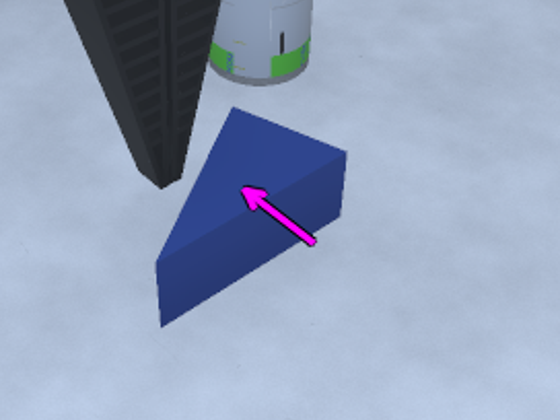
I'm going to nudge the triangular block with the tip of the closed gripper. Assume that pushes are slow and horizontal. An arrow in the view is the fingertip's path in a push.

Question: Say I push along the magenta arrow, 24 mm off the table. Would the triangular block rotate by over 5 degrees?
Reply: No.
